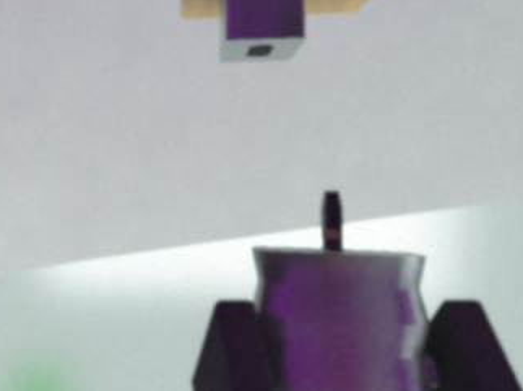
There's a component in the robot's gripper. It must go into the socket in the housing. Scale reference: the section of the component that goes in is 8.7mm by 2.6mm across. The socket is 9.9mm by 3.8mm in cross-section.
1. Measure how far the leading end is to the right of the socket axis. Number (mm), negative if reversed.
10
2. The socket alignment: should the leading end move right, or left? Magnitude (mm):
10 mm left
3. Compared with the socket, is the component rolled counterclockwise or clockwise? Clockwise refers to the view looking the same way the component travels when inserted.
counterclockwise
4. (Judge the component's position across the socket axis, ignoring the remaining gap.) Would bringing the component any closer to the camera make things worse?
Yes
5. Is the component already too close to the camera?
Yes
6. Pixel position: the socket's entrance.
(259, 51)
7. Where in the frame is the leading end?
(331, 191)
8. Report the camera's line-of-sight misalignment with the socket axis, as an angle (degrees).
79
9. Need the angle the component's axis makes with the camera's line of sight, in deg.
88
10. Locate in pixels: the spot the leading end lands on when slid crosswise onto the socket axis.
(264, 192)
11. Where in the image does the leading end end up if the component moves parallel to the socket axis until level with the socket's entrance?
(324, 41)
